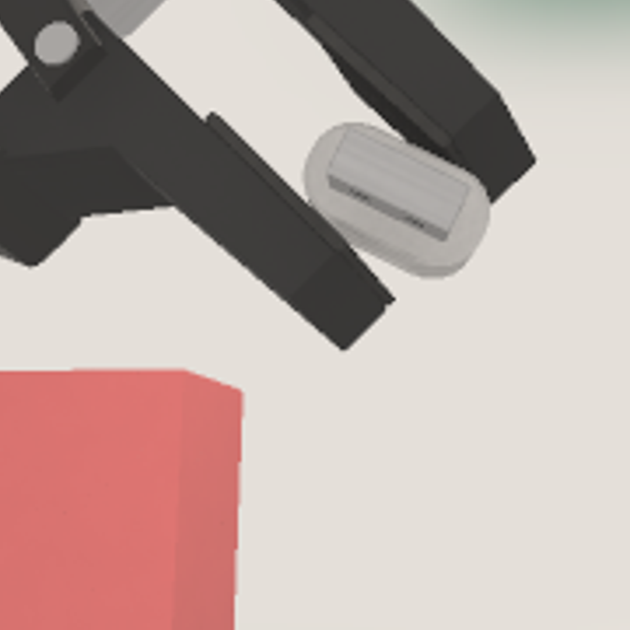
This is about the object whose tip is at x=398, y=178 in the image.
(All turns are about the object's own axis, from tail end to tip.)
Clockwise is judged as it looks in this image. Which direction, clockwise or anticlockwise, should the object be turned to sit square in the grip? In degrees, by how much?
19 deg clockwise
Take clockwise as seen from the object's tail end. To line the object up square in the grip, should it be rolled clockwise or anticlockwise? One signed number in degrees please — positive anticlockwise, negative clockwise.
19
